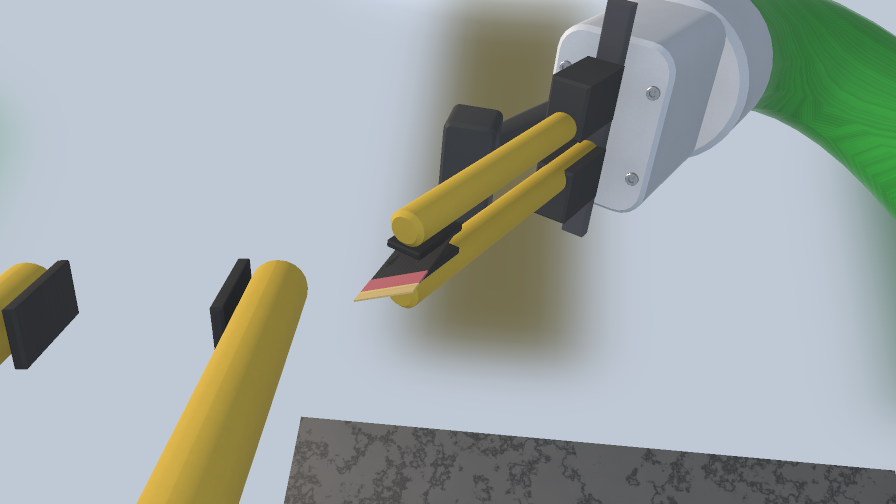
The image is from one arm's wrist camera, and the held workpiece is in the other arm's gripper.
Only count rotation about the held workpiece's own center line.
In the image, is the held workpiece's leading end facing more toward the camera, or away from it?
Toward

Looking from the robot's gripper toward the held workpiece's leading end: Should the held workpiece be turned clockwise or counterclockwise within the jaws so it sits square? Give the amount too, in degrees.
Counterclockwise, 27 deg

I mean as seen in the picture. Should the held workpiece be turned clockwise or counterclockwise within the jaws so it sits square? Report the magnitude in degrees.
Clockwise, 27 deg

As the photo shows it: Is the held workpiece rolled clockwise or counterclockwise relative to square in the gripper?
Counterclockwise
